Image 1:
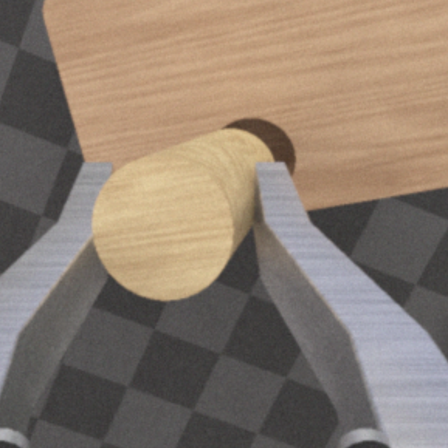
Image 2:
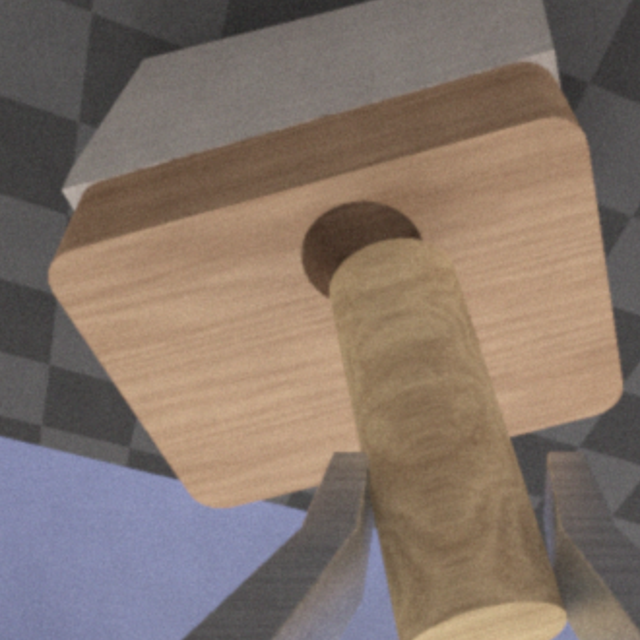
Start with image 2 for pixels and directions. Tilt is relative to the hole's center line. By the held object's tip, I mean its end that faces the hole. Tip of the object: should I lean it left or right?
Right.
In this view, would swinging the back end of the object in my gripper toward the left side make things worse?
No
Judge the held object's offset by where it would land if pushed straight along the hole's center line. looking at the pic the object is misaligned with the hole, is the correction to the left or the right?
to the left
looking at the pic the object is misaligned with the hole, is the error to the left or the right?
to the right
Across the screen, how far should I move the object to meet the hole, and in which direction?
5.0 mm to the left
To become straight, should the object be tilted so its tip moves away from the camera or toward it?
It should be tilted so its tip moves away from the camera.
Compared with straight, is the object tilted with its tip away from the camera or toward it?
It's tilted with its tip toward the camera.
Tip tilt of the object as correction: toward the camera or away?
As correction, the tip should be tilted 13° away from the camera.
